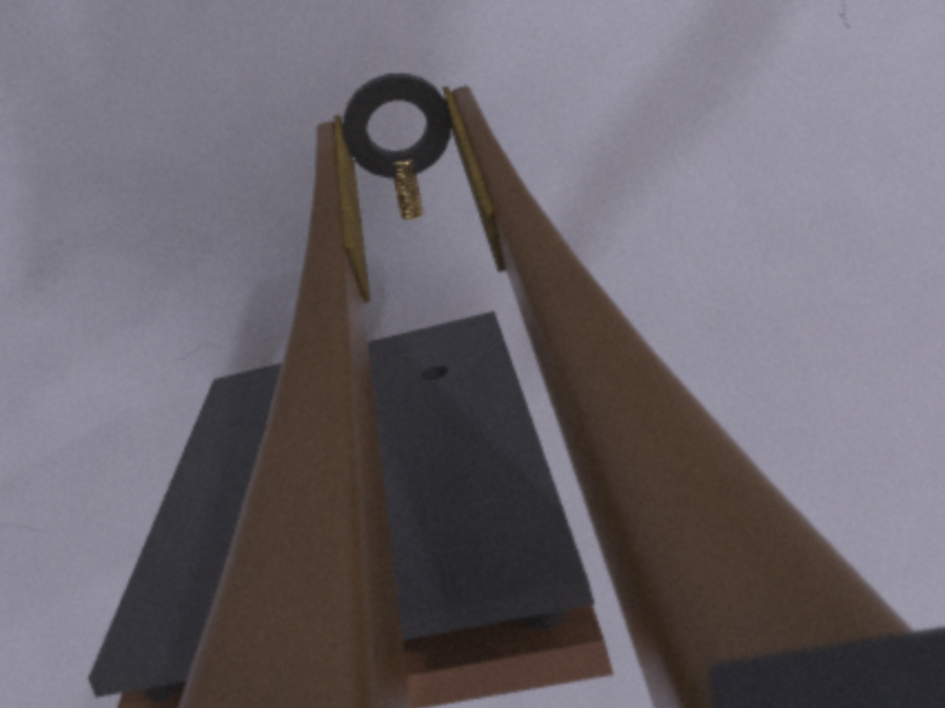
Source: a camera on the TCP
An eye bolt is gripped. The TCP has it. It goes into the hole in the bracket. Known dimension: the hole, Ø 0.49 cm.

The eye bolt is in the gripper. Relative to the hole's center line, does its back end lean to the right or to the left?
Right
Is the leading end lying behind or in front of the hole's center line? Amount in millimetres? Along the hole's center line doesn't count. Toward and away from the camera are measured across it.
Behind, 1.0 mm
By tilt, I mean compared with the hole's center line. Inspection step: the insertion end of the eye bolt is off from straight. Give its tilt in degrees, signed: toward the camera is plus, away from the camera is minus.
-13°
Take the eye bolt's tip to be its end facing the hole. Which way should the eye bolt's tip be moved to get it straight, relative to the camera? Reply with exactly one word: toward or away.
toward
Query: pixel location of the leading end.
(411, 214)
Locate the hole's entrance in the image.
(434, 372)
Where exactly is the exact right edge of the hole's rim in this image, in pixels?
(448, 369)
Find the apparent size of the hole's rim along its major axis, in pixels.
29 px
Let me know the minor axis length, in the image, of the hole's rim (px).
13 px
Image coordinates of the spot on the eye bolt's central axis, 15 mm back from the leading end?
(397, 131)
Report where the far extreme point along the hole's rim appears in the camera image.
(432, 366)
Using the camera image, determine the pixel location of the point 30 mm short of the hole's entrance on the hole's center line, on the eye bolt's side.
(387, 208)
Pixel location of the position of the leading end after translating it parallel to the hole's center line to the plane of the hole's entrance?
(454, 365)
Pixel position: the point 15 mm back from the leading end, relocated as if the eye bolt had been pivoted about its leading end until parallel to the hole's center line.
(387, 128)
